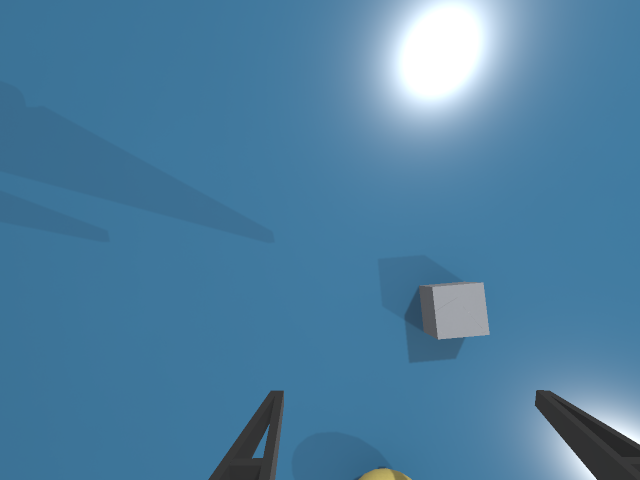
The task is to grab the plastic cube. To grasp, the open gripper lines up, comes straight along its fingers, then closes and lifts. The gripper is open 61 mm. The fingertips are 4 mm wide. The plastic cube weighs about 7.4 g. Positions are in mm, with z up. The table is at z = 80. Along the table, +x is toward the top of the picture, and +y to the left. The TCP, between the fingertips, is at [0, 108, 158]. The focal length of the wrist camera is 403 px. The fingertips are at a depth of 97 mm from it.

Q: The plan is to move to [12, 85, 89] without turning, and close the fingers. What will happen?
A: It's held firmly, and lifts cleanly.

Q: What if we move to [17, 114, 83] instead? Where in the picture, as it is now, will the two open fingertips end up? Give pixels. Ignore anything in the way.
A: [284, 304] and [426, 304]

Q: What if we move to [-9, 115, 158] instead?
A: [255, 438] and [510, 437]
